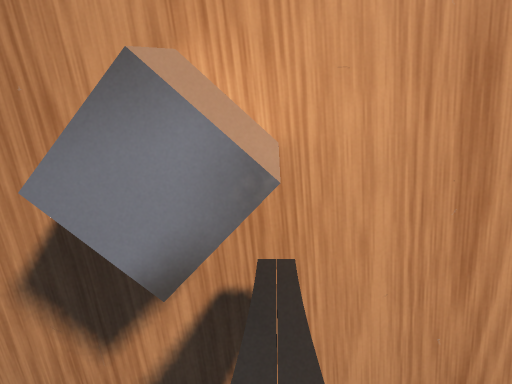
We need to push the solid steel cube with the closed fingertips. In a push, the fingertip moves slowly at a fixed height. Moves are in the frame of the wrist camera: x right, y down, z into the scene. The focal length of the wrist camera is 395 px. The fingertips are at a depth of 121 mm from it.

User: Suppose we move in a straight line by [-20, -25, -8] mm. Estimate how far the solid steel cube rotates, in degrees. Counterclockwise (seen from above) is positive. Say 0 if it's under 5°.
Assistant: 0

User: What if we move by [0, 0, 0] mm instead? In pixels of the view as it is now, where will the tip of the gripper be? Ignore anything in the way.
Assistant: [276, 274]

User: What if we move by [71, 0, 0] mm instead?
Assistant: [506, 274]
